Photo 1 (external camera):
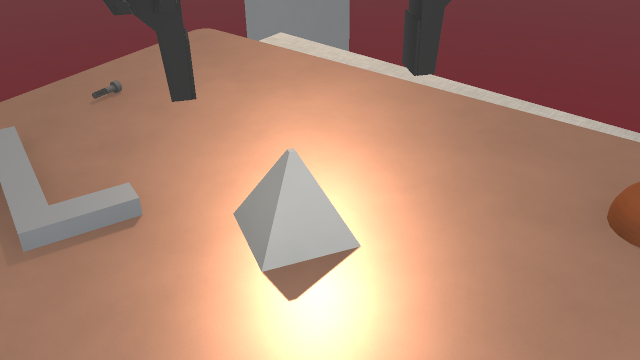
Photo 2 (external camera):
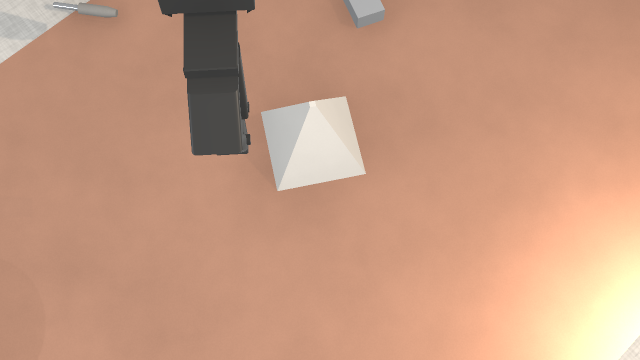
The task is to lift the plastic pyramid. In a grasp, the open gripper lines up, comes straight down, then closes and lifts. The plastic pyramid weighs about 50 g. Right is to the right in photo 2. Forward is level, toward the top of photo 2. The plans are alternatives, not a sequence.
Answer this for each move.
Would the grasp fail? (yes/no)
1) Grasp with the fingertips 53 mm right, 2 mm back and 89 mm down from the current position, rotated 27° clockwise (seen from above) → yes
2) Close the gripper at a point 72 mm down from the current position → yes
